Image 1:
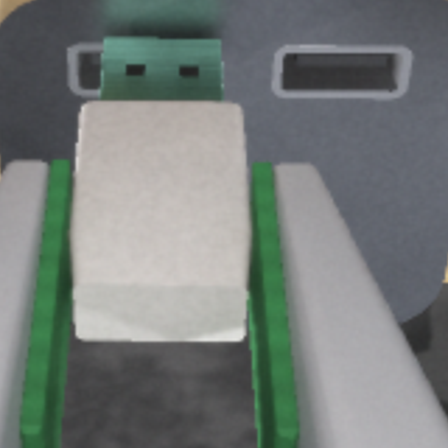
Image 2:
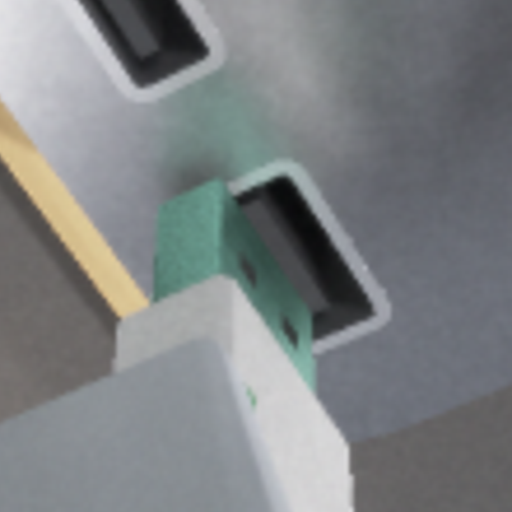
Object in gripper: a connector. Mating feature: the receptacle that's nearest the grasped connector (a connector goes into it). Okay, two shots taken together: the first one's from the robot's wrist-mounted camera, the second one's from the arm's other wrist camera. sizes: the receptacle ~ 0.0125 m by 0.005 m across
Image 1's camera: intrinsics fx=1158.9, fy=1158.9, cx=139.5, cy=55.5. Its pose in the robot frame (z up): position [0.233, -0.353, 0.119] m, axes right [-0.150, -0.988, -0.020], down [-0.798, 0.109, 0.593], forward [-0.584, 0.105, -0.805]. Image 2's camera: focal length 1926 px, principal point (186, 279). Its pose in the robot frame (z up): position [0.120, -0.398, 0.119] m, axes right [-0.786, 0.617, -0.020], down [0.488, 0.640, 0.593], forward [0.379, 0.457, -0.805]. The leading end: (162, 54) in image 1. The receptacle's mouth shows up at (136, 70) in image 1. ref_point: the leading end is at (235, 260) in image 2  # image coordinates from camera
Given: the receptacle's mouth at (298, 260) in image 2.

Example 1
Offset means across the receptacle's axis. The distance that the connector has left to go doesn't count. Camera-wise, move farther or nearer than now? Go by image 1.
Farther
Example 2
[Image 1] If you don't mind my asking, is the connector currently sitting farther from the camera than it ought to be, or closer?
closer
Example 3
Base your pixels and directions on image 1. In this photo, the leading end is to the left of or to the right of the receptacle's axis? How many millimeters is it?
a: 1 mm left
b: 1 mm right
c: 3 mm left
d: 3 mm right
d
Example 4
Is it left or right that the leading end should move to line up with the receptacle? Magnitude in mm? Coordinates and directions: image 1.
3 mm left
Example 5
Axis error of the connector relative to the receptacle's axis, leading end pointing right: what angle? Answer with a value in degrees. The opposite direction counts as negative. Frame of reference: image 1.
0.0
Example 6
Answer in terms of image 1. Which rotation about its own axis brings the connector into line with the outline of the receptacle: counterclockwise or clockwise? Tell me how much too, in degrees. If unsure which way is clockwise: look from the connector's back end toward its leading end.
0.0 deg
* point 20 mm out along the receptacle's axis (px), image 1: (131, 201)
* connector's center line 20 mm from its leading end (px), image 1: (161, 186)
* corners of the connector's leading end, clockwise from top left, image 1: (103, 36), (220, 37), (219, 72), (104, 71)
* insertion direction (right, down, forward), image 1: [0.02, -0.59, 0.80]
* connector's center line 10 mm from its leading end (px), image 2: (235, 361)
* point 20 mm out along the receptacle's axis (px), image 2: (308, 474)
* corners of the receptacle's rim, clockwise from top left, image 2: (215, 203), (287, 170), (379, 314), (309, 343)
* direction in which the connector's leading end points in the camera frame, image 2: [0.02, -0.59, 0.80]
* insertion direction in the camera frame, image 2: [0.02, -0.59, 0.80]
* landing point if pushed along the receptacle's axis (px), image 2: (235, 248)
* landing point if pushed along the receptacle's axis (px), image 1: (162, 47)
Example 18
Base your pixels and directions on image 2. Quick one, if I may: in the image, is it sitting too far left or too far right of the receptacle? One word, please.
left
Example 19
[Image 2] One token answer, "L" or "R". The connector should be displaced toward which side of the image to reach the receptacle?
R
